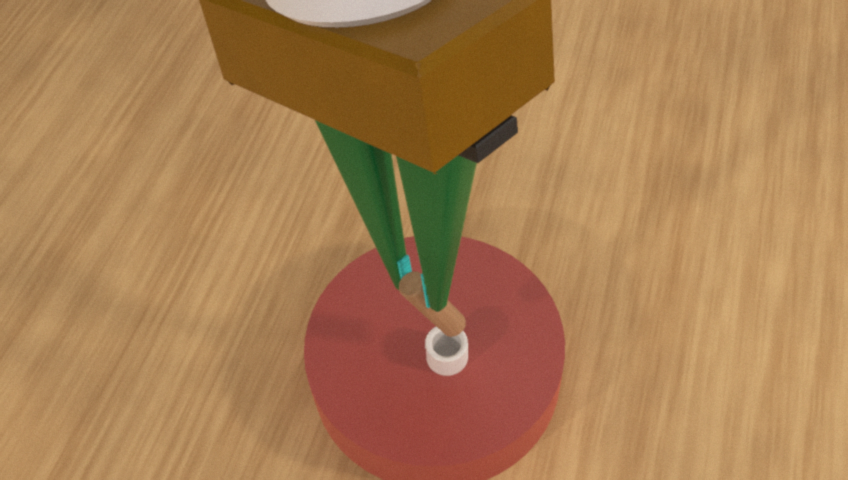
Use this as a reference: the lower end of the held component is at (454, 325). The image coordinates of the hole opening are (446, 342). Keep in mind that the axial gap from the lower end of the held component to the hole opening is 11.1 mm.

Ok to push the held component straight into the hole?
No. Swing the held component's back end 22° to the right and 5° further from the camera, pivoting on its leading end. Move the held component 3.3 mm to the left and 1.3 mm nearer to the camera. Then slide it straight in.
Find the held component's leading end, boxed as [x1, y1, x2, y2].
[443, 314, 464, 335]
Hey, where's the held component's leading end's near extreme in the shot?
(455, 335)
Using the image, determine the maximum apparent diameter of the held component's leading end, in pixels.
23 px
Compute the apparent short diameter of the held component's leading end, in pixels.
19 px
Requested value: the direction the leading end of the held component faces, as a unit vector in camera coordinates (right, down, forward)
[0.42, 0.45, 0.79]
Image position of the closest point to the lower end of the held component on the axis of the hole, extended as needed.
(445, 328)
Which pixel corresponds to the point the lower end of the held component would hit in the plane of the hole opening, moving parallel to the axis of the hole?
(454, 338)
